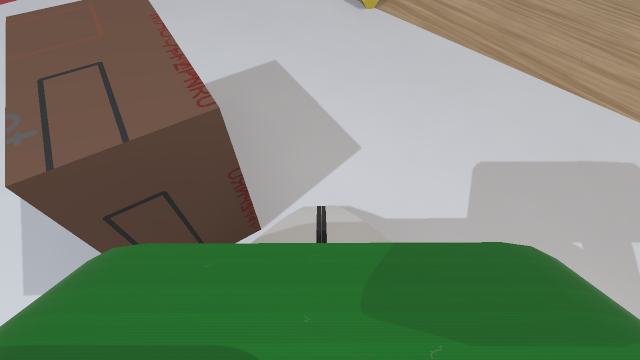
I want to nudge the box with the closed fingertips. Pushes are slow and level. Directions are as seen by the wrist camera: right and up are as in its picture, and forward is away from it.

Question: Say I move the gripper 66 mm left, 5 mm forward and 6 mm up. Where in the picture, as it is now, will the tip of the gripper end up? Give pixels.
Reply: (182, 199)

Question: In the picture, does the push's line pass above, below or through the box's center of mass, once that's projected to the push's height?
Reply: Below it

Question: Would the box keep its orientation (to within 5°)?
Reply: No
